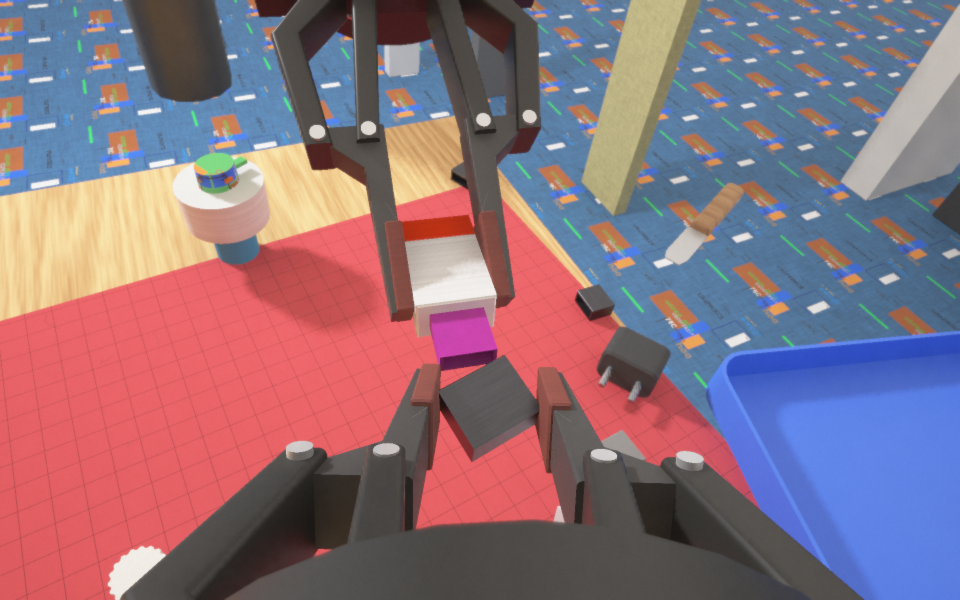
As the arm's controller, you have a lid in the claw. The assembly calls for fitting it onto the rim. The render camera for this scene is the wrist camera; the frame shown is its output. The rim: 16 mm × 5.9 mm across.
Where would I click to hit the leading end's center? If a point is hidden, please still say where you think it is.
[470, 380]
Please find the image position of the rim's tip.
[468, 360]
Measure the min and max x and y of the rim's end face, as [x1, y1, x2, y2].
[439, 348, 497, 371]
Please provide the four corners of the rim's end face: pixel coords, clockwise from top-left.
[439, 357], [497, 348], [496, 362], [439, 371]
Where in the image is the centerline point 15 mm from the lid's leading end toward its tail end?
[500, 426]
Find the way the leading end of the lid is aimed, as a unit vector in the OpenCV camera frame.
[-0.53, -0.74, 0.41]
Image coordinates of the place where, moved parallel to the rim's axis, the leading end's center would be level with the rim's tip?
[466, 365]
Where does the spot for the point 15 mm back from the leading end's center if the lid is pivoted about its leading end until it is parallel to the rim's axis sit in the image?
[483, 426]
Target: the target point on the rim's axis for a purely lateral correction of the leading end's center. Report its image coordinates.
[472, 375]
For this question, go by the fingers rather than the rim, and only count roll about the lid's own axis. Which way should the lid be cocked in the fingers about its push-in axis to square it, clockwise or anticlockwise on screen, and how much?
anticlockwise, 3°
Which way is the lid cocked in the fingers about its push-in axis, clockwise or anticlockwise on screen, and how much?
clockwise, 3°
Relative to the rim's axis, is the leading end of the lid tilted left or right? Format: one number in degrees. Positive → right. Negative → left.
-17
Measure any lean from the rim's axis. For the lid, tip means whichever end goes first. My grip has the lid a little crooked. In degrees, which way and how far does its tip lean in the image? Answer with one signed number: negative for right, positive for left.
17°
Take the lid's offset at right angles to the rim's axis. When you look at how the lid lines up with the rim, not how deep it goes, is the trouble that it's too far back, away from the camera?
Yes
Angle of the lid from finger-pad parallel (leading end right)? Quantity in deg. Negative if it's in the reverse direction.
-33
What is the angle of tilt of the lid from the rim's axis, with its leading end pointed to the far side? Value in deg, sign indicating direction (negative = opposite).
-17
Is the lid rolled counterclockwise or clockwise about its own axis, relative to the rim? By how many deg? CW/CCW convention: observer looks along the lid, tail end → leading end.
Counterclockwise, 4°
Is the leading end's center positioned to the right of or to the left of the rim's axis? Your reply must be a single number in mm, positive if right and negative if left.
-0.9
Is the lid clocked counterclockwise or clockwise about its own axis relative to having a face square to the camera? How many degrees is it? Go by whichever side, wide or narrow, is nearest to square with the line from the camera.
Clockwise, 16°
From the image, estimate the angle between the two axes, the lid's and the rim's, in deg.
23°
